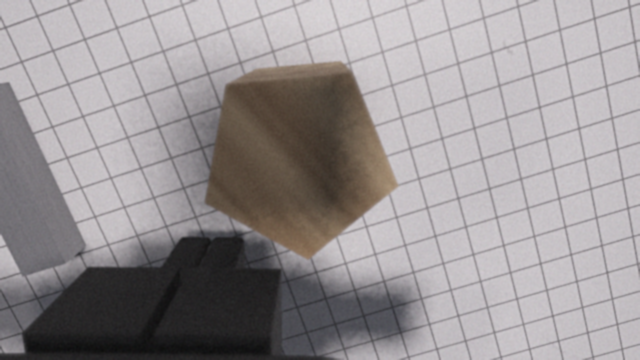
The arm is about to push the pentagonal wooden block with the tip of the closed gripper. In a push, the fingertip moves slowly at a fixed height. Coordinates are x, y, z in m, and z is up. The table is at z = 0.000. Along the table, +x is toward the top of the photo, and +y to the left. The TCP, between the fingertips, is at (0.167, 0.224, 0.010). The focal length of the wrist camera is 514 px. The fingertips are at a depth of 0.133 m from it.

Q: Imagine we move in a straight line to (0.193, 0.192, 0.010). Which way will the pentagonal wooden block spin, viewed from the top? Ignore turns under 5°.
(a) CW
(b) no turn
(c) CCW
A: c

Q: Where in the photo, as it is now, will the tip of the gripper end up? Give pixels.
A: (339, 180)
